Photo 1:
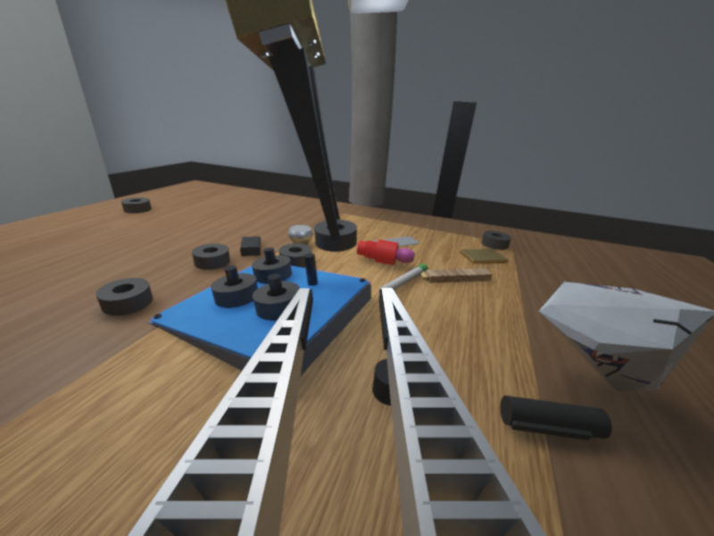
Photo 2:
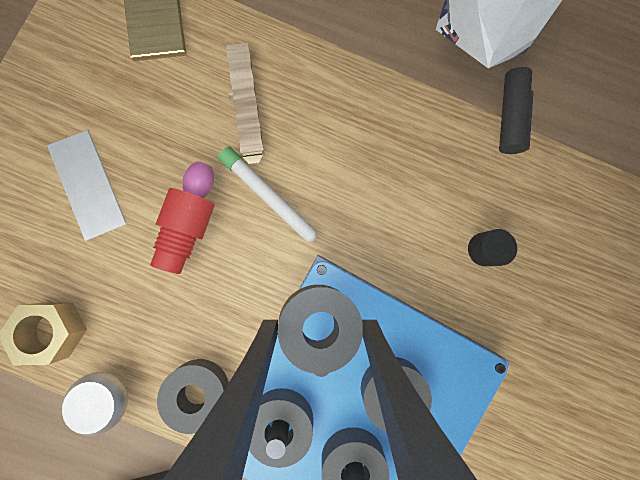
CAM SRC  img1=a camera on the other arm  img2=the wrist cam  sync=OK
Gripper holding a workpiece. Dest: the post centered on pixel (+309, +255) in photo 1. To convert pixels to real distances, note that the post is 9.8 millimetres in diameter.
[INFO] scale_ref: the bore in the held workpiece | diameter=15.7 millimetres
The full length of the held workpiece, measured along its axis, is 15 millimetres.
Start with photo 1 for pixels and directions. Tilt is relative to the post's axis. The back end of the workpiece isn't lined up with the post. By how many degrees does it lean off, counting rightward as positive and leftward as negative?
+2°
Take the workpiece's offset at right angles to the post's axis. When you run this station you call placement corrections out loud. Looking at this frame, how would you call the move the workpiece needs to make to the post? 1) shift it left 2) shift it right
1
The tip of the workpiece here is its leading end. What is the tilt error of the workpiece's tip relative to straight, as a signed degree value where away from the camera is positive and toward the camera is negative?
+6°
